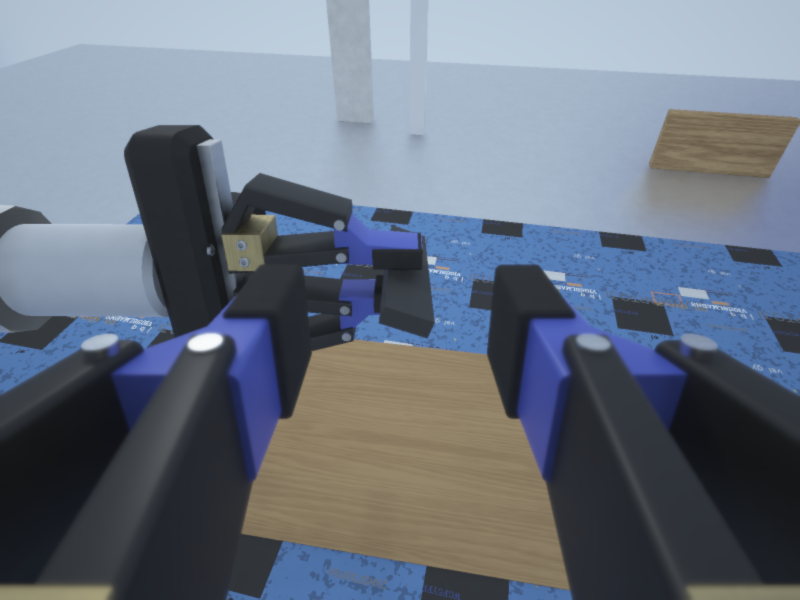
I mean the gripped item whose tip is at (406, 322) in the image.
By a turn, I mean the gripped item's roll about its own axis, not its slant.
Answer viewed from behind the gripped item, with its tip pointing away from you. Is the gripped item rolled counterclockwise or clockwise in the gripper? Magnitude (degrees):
counterclockwise, 19°

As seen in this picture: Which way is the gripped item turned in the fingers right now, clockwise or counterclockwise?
clockwise

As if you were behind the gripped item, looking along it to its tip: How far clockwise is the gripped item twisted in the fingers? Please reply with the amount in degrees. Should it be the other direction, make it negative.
-19
